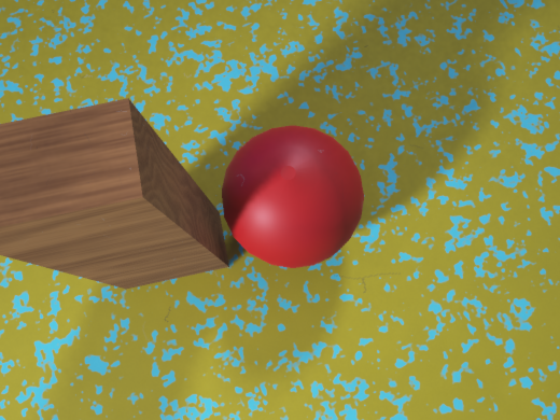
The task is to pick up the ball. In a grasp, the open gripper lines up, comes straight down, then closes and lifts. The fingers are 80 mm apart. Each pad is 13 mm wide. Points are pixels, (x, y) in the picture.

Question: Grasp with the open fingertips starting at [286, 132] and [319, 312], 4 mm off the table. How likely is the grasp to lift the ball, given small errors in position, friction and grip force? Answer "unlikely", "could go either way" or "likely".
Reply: likely
